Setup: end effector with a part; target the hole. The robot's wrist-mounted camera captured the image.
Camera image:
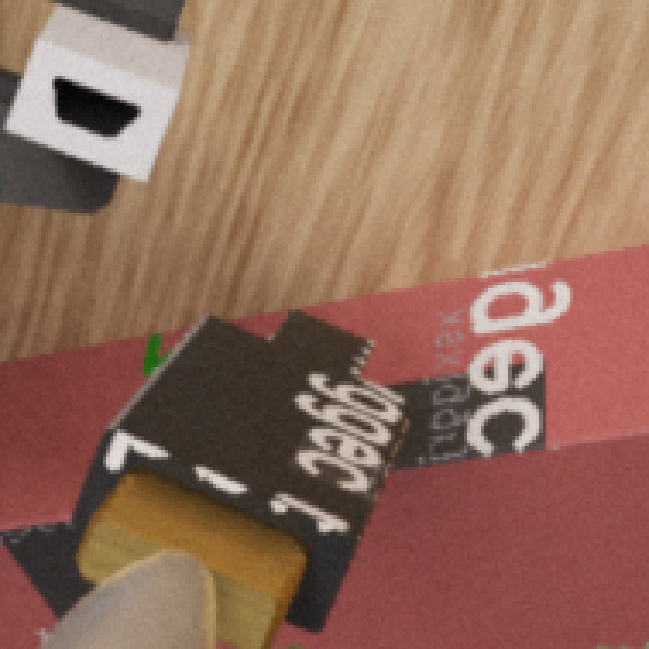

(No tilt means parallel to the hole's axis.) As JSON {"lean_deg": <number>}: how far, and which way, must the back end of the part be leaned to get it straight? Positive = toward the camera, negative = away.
{"lean_deg": -2.5}

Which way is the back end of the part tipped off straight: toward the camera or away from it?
The back end is tipped toward the camera.

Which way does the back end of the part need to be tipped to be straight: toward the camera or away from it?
The back end needs to be tipped away from the camera.

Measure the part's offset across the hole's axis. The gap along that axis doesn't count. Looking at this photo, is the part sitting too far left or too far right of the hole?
It's sitting too far right.

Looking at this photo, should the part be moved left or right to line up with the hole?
It should be moved left.

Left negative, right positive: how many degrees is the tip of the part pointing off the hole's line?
10.1°

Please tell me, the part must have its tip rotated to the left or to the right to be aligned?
To the left.

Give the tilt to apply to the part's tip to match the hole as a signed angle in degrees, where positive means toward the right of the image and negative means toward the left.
-10.1°

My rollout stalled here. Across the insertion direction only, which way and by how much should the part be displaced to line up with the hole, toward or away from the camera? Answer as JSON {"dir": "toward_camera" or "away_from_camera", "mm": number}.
{"dir": "toward_camera", "mm": 16.1}

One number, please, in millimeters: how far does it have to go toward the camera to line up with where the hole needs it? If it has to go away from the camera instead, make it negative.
+16.1 mm
